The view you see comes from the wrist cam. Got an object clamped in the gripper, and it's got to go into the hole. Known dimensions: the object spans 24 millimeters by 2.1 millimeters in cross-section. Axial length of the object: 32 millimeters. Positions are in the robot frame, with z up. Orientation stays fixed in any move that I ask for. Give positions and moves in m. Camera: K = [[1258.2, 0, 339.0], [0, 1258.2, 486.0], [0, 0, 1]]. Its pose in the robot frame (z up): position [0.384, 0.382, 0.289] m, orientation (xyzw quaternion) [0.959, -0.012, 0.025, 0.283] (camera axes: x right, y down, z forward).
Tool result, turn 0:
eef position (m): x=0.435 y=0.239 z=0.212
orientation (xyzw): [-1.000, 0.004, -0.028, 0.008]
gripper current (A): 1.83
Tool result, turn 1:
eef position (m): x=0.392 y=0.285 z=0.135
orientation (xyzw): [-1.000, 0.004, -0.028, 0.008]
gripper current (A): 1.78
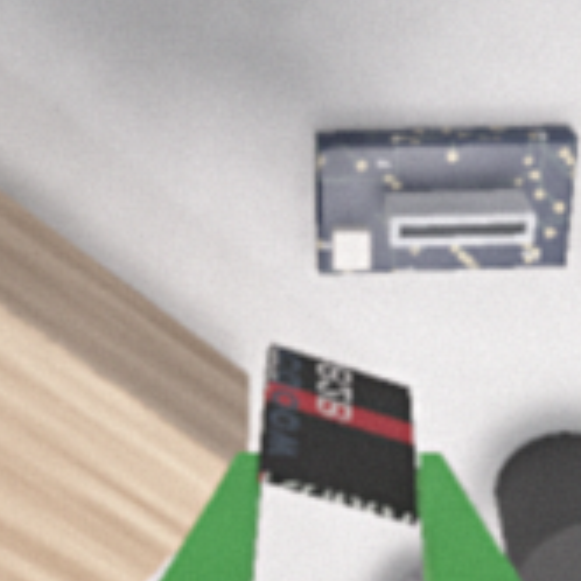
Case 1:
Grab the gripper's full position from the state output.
x=0.392 y=0.285 z=0.135

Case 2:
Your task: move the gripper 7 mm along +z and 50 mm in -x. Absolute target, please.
x=0.342 y=0.285 z=0.142

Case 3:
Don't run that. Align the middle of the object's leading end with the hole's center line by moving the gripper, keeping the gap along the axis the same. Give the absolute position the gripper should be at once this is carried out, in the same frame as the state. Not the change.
x=0.419 y=0.288 z=0.135
